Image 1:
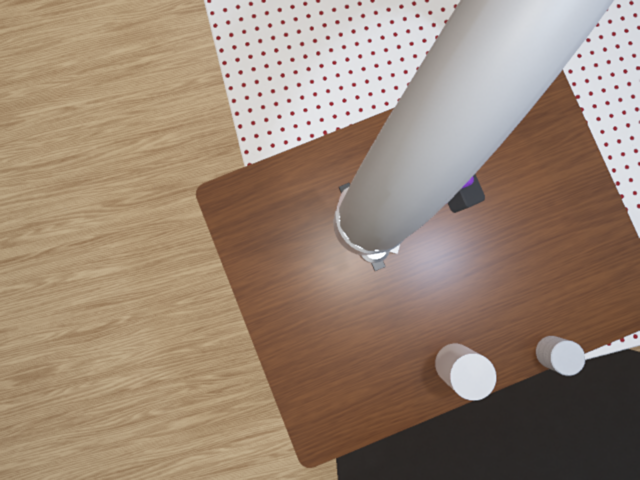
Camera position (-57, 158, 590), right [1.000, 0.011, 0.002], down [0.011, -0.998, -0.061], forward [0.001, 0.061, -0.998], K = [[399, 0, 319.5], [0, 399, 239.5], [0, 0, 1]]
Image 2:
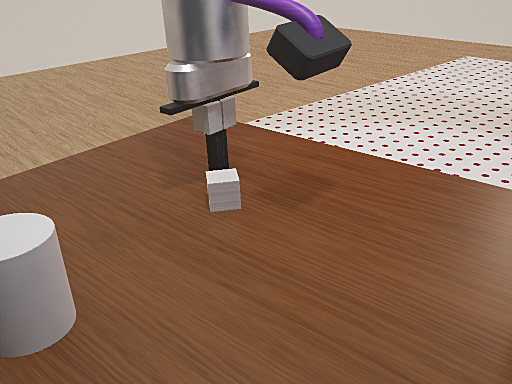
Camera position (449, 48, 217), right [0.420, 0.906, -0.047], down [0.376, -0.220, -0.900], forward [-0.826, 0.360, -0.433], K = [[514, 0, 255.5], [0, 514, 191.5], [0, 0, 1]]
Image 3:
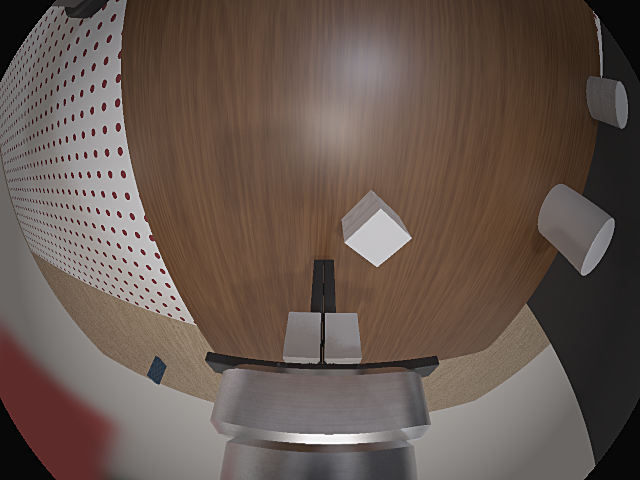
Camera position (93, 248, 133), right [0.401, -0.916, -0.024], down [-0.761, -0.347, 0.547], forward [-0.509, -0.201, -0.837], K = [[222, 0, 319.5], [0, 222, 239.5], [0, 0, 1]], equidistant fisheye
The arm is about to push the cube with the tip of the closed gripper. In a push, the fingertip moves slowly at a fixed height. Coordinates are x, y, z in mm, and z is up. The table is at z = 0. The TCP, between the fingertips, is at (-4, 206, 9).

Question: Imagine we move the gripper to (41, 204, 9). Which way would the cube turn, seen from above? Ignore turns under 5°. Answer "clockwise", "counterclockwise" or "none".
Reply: clockwise

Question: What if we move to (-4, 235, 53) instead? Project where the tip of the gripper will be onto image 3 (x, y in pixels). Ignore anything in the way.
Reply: (274, 302)

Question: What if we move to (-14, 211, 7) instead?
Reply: (311, 273)

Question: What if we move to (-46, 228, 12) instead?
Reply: (277, 296)

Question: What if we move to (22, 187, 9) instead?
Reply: (363, 250)
